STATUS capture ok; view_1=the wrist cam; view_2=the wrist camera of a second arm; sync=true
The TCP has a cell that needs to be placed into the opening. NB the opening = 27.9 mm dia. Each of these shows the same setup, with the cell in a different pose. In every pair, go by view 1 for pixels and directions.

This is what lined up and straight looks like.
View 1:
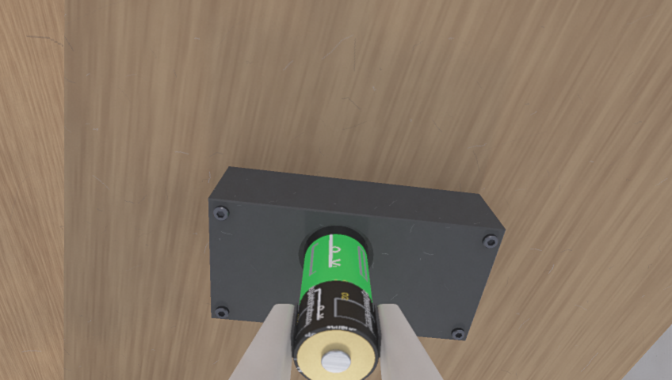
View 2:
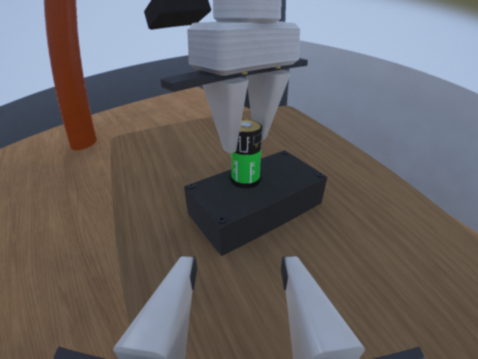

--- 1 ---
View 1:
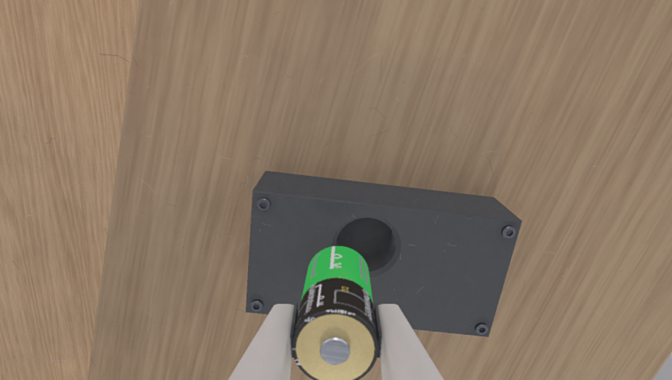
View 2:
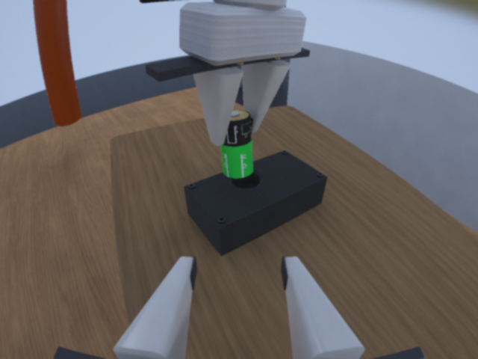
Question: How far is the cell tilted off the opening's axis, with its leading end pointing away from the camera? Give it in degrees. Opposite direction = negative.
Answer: 4
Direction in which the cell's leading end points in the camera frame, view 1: [0.02, -0.24, 0.97]
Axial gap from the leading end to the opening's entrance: 16.3 mm

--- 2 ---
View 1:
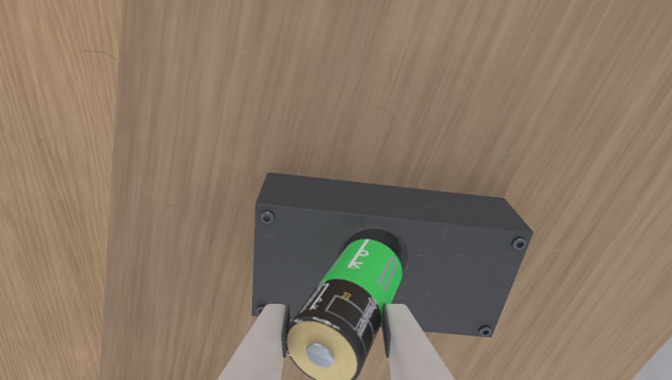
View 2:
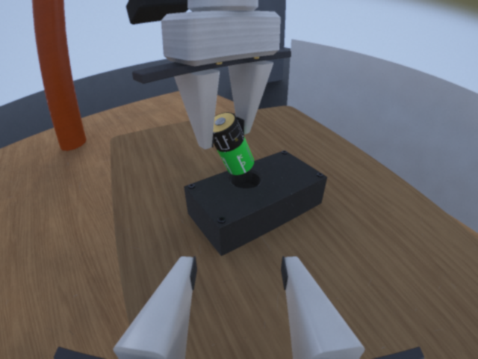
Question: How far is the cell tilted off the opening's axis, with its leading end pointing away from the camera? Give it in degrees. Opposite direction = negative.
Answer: 6
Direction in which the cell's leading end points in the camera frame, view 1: [0.39, -0.36, 0.85]
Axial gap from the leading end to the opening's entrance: 13.6 mm

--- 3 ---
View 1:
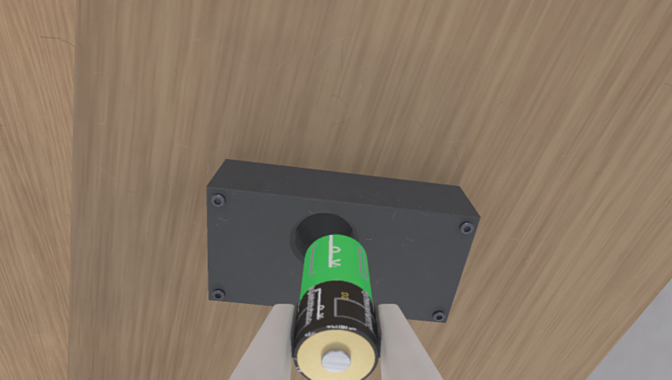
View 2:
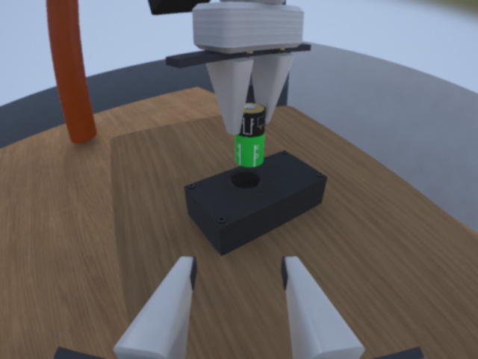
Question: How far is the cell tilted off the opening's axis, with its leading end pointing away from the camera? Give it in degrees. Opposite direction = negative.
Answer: 0
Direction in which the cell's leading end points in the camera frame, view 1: [0.00, -0.43, 0.90]
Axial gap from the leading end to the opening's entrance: 17.0 mm

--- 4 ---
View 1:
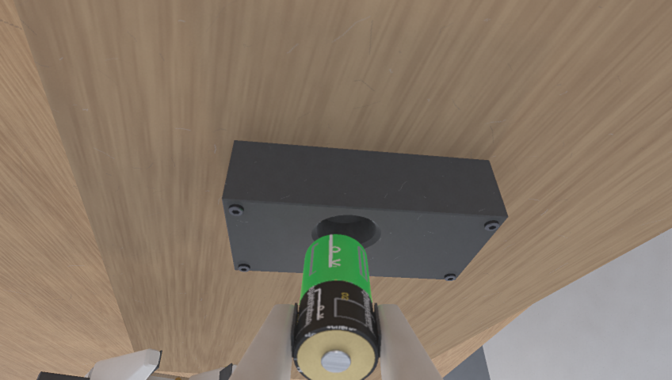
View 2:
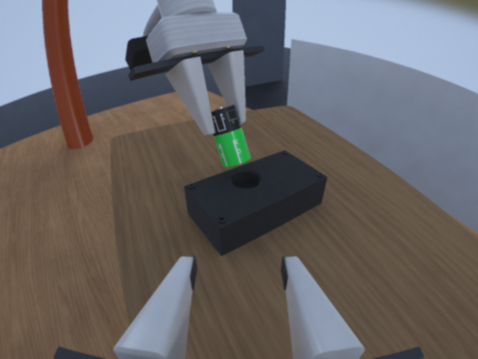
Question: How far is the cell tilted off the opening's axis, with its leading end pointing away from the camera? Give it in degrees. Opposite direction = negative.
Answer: 26
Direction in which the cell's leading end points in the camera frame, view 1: [0.00, -0.44, 0.90]
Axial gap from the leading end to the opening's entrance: 16.3 mm
